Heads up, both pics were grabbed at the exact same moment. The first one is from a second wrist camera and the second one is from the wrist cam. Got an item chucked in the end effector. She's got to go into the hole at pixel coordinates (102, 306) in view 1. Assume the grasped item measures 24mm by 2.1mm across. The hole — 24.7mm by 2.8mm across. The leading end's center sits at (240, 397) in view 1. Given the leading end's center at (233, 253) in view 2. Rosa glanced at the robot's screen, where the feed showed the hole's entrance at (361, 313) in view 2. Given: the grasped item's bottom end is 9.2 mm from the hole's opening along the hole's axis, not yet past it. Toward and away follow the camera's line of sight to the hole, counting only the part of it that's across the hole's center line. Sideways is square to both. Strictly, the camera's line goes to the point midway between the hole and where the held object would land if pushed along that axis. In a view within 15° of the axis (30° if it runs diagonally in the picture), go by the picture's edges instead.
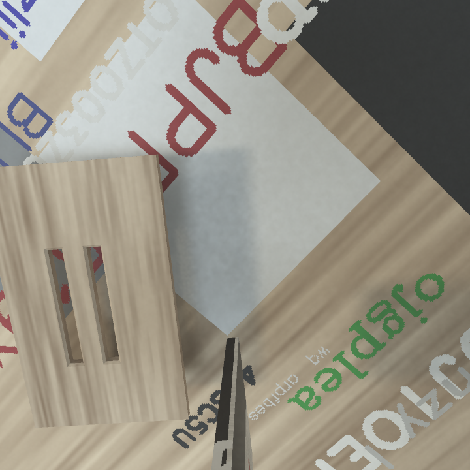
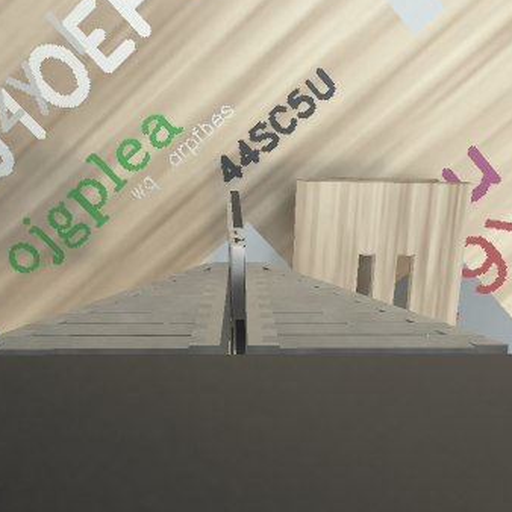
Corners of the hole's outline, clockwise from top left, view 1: (85, 248), (99, 247), (118, 361), (105, 362)
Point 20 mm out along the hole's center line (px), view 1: (50, 367)
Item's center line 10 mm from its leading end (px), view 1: (238, 441)
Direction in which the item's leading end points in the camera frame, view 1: [0.04, -0.21, 0.98]
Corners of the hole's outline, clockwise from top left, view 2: (359, 255), (373, 255), (363, 368), (350, 368)
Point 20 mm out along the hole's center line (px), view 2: (378, 355)
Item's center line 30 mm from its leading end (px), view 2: (238, 317)
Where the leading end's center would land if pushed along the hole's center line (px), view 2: (233, 239)
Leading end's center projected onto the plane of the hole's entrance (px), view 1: (240, 367)
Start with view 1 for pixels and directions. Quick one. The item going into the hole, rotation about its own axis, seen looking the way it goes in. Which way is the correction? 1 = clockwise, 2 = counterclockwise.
1
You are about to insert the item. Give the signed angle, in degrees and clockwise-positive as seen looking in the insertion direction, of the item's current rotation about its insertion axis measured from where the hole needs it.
-1.8°
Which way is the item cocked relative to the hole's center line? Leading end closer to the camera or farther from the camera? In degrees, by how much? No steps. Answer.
Farther, 0.3 degrees
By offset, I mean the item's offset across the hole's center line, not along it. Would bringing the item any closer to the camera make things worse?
No
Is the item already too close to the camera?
No
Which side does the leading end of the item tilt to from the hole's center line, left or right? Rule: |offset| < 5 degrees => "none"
none
